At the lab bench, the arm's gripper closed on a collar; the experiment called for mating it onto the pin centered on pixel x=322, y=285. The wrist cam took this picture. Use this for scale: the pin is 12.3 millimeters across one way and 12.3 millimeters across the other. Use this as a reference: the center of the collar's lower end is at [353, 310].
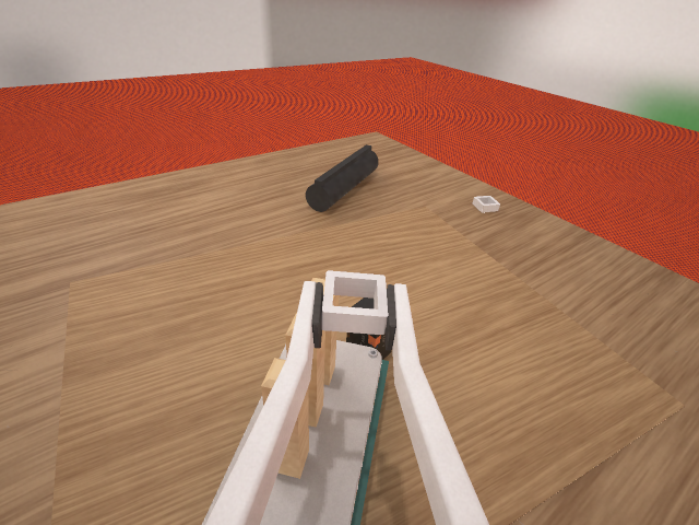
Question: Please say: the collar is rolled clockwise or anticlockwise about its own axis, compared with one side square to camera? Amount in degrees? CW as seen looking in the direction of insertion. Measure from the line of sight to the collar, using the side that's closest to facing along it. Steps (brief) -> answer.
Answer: Across its lower end, its midline runs from [323, 308] to [383, 313]
Square to the camera, that would run from [323, 306] to [383, 314]
So it's rolled about 4° anticlockwise
Final answer: Anticlockwise, 4°
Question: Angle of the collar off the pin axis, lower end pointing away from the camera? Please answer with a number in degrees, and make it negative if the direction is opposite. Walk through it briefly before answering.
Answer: Lower end at [353, 310]
10 mm back along its center line: [355, 289]
If it were straight, that would be at [355, 289]
The difference has a component of 0.2 px nearer to the camera
At about 1.92 px/mm, that's 0.2 / 1.92 = 0.1 mm
Its top leans asin(0.1 / 10) = 1° that way, so its lower end points further from the camera
Final answer: +1
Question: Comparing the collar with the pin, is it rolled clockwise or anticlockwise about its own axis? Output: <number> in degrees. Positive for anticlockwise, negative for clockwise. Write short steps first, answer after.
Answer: Across its lower end, its midline runs from [323, 308] to [383, 313]
Matched to the pin, that would run from [324, 304] to [382, 317]
So it's rolled about 11° anticlockwise
Final answer: +11
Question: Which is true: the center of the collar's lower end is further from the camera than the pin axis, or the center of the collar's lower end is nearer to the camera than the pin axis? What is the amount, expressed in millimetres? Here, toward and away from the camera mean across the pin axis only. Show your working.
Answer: Lower end at [353, 310], pin at [322, 285]
Gap along the axis ≈ 13.2 mm
Pushed straight on, it lands at [351, 336]
Its miss has a component of 49.8 px nearer to the camera
Scale that way ≈ 1.72 px/mm
Offset = 49.8 / 1.72 = 29.0 mm
Final answer: Nearer, 29.0 mm
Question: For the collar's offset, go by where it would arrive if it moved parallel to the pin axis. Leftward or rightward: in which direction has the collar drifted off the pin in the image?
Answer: Rightward
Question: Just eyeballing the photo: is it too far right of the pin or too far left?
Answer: It's too far right.
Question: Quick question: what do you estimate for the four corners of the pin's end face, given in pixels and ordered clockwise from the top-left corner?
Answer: [316, 277], [334, 281], [329, 293], [310, 289]
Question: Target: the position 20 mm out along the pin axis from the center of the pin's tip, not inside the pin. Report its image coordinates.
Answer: [323, 247]
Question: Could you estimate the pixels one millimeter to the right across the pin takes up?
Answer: 2.3
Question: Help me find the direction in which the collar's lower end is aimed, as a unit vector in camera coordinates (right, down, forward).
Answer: [-0.09, 0.80, 0.60]
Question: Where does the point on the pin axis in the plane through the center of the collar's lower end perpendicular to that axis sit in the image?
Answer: [323, 260]
